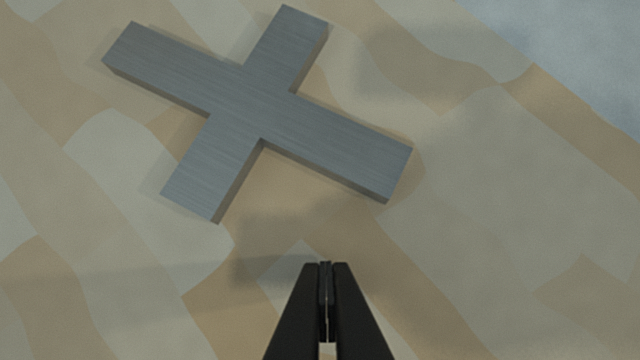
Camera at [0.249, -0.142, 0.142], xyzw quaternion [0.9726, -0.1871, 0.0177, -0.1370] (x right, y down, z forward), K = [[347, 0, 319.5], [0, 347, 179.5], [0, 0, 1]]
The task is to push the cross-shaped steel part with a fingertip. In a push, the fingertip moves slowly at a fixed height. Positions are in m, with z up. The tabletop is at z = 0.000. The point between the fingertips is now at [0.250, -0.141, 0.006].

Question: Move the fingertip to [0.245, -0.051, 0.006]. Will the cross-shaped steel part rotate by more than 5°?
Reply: No.
